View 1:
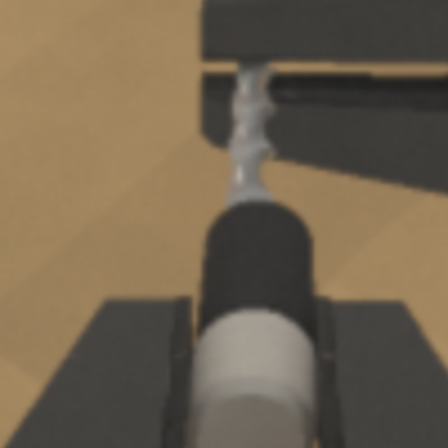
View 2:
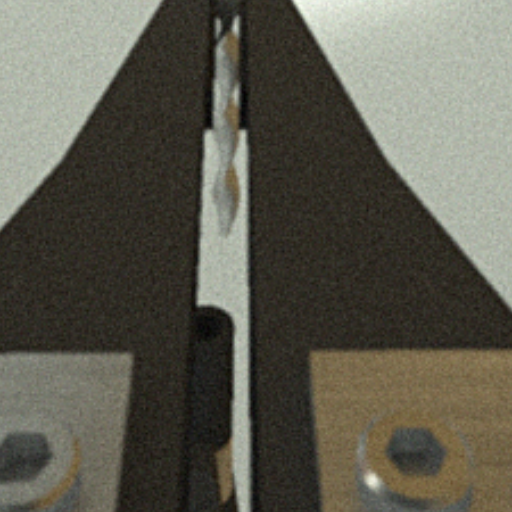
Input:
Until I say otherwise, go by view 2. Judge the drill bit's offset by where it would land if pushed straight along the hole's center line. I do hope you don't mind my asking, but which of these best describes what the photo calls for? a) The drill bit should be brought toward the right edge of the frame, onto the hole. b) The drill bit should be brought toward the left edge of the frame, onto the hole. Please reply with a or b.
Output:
b

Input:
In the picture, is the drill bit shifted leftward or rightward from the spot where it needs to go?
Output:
It's shifted rightward.

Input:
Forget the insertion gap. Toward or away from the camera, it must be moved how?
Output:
Toward the camera

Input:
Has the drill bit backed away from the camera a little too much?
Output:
Yes

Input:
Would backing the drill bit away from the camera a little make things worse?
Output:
Yes
